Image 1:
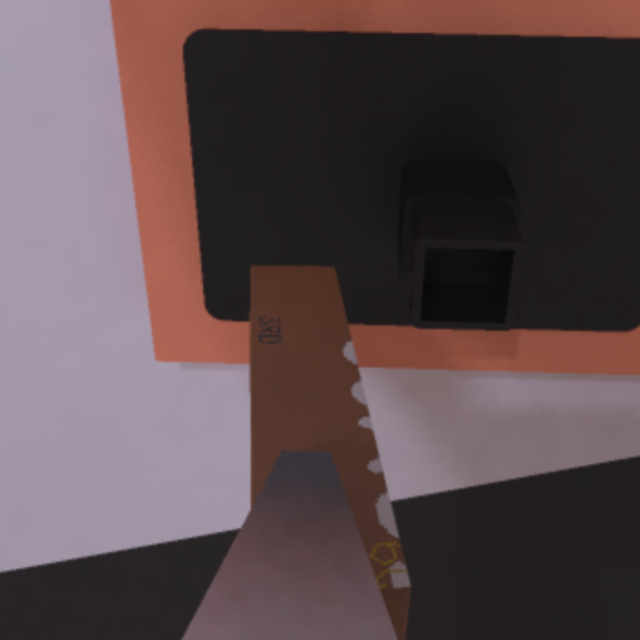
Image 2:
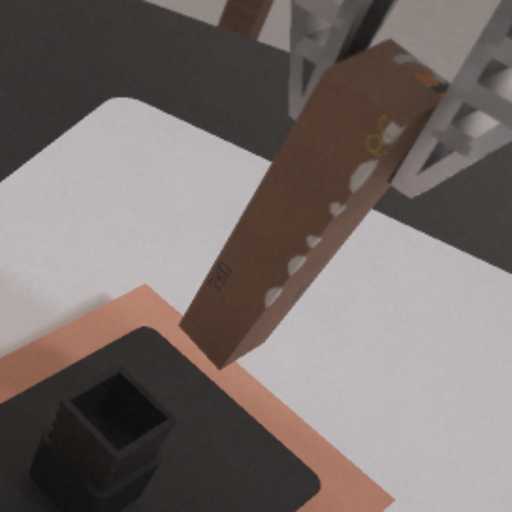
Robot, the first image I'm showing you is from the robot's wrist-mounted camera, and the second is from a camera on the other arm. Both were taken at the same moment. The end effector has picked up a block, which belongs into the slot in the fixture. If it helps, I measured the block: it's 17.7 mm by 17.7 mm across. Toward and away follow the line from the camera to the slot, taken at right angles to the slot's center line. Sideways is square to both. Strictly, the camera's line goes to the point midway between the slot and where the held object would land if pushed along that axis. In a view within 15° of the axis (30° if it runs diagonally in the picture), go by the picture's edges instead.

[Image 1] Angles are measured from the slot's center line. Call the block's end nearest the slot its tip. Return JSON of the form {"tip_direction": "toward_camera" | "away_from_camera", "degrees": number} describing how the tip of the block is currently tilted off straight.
{"tip_direction": "away_from_camera", "degrees": 6}
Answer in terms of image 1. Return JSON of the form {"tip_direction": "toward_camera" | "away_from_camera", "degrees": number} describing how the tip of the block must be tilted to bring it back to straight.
{"tip_direction": "toward_camera", "degrees": 6}
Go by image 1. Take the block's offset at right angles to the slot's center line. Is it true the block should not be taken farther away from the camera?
No
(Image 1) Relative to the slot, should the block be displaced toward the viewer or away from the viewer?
Away from the viewer
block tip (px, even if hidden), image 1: (291, 302)
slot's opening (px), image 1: (466, 286)
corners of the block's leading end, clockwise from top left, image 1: (252, 267), (332, 267), (328, 336), (251, 337)
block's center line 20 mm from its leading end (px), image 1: (296, 350)
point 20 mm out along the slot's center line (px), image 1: (476, 339)
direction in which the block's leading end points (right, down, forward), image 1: [-0.11, -0.39, 0.92]
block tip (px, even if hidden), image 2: (220, 334)
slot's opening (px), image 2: (119, 409)
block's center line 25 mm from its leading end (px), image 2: (255, 283)
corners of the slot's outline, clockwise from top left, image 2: (69, 400), (119, 371), (168, 418), (118, 451)
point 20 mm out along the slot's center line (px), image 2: (140, 363)
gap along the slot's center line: 8.4 mm
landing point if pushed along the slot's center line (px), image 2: (209, 353)
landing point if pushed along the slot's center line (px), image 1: (294, 282)
